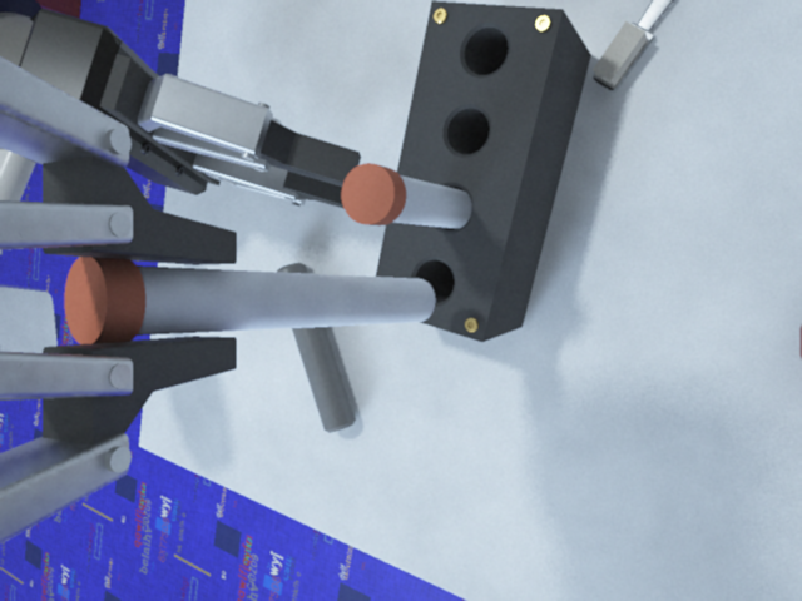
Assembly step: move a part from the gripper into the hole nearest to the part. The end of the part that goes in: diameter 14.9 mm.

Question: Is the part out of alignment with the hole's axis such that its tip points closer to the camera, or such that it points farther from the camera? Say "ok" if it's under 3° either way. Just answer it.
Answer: closer
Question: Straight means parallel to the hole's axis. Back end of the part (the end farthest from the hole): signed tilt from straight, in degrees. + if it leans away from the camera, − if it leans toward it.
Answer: 10°
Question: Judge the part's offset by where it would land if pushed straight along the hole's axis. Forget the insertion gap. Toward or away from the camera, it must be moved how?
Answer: Away from the camera
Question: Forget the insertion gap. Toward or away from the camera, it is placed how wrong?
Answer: Too much toward the camera
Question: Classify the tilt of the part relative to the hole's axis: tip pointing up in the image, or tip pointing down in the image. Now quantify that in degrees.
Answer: down, 5°
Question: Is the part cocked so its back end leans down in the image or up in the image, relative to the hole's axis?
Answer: up
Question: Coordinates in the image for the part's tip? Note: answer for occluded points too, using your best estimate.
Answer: (419, 300)
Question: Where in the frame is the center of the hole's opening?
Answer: (433, 281)
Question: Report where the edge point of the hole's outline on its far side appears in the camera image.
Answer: (413, 284)
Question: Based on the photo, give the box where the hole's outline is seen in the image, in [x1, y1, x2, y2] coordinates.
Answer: [413, 260, 453, 303]
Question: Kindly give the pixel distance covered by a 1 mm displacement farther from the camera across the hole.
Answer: 2.3
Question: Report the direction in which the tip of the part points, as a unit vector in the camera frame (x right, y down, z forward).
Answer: [0.61, 0.00, 0.79]
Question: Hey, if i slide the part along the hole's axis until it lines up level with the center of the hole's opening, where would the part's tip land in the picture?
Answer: (451, 295)
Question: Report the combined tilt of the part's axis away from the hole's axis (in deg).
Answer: 11°
